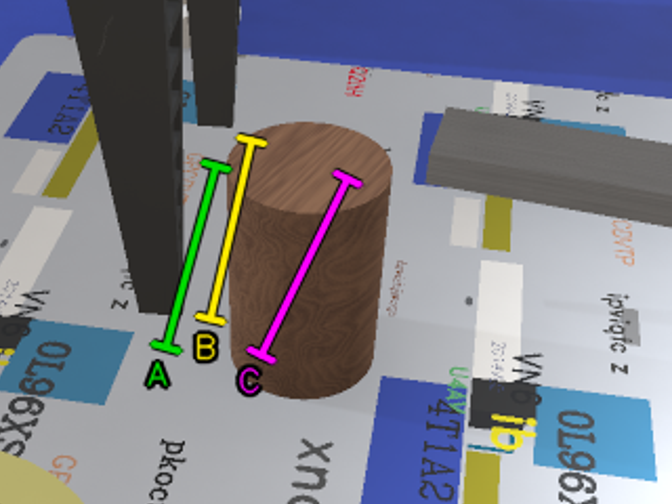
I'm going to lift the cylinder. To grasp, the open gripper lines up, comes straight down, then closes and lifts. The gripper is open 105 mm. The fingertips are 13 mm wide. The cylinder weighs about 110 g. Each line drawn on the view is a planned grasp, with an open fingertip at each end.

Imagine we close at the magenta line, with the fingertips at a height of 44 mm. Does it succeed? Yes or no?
Yes
